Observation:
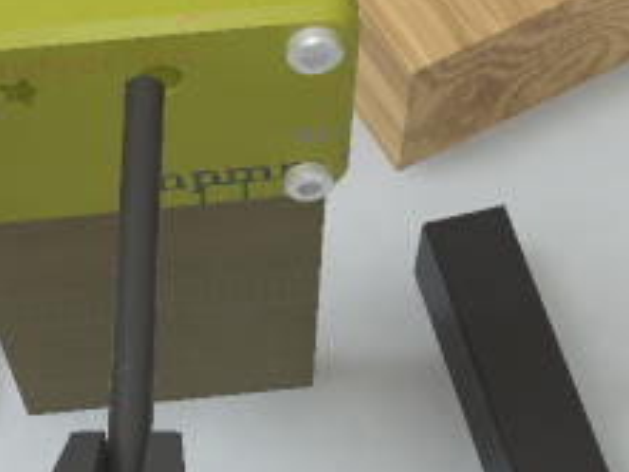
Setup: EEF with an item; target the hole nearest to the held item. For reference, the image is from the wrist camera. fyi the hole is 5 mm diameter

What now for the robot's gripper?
Tilt the item's back end 6.4° to the right, pivoting on its tip. Shift the item 2 mm to the right and 3 mm further from the camera. Then guide it straight in.
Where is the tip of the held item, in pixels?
[144, 87]
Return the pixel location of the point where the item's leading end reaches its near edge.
[143, 75]
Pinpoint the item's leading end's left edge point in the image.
[124, 87]
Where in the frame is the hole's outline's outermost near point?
[159, 66]
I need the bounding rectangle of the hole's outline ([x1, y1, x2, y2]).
[138, 66, 182, 93]
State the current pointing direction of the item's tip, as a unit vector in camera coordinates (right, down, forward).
[0.00, -0.91, 0.40]
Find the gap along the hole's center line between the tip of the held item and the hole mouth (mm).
3 mm
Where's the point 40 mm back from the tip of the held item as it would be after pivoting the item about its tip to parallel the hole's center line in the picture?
[174, 413]
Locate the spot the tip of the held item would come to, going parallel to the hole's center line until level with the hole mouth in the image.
[143, 67]
